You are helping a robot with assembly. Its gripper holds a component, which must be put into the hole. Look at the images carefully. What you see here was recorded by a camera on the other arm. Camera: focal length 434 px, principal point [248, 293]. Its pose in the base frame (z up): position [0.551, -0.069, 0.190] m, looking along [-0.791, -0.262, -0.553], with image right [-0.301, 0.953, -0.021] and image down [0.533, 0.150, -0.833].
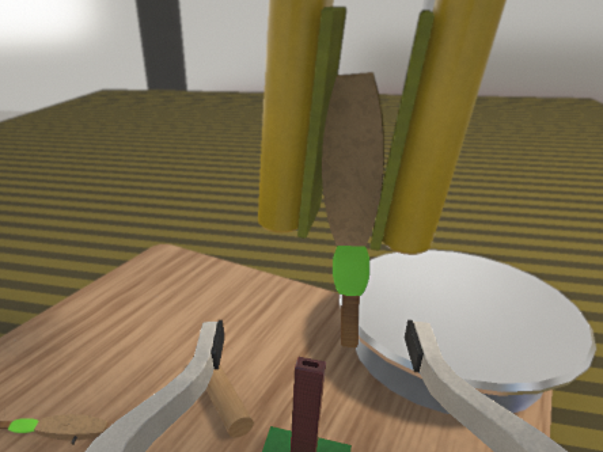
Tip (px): [349, 345]
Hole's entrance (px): [310, 364]
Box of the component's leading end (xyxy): [340, 343, 358, 348]
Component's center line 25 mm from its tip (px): [351, 253]
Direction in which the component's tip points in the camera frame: [0.11, 0.84, 0.53]
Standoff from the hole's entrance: 8.0 mm
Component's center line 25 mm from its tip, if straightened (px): [362, 254]
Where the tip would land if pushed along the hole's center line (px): [346, 370]
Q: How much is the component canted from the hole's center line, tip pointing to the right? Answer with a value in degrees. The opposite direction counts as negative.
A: 5
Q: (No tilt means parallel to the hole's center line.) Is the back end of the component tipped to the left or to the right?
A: left
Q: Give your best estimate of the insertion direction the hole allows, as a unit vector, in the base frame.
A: [0.00, 0.00, -1.00]
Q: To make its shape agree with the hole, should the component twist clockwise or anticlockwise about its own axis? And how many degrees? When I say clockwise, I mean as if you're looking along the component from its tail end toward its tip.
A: Unclear from this view: somewhere between 21 degrees clockwise and 8 degrees anticlockwise. I'd look again from closer, or from another side.
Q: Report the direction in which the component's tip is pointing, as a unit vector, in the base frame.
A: [0.00, 0.09, -1.00]
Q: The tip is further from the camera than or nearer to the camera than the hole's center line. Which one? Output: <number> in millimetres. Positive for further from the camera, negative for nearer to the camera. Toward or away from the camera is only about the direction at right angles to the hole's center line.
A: -0.4
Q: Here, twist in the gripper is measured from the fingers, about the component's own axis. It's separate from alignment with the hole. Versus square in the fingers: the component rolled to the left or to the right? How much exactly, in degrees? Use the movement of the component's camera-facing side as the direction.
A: Can't tell exactly from this view: probably between 19 degrees left and 10 degrees right. A closer look or another angle would help.
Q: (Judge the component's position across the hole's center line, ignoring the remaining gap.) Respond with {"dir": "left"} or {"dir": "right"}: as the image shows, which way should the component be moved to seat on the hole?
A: {"dir": "left"}
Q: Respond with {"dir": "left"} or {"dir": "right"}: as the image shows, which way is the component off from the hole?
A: {"dir": "right"}
